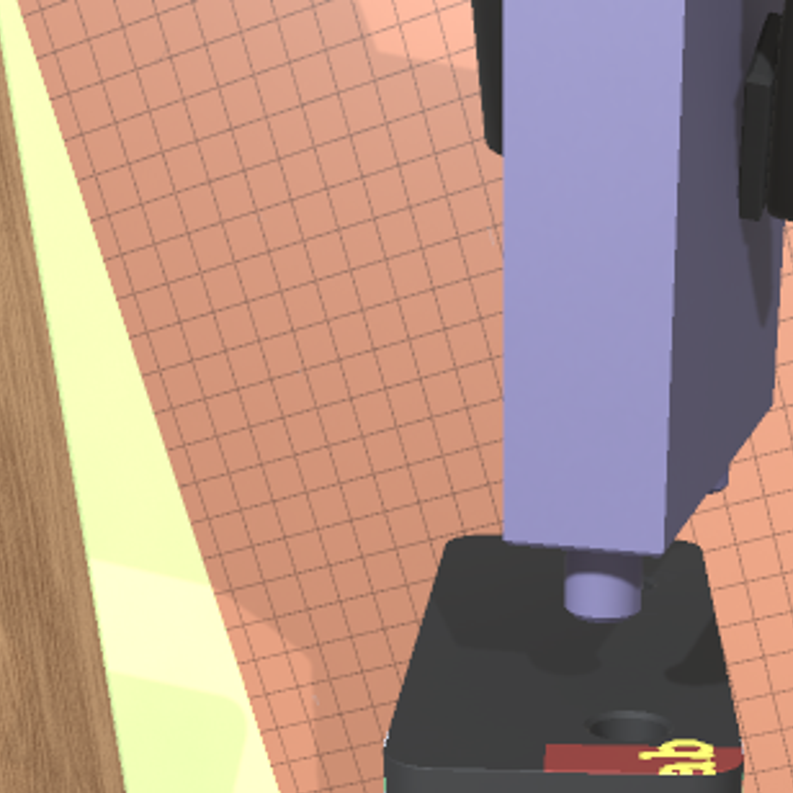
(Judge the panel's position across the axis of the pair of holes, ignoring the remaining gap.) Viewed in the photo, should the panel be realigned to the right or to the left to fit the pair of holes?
Left
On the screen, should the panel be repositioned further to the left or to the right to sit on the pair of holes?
It should be repositioned further to the left.
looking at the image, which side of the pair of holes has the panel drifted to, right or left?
right
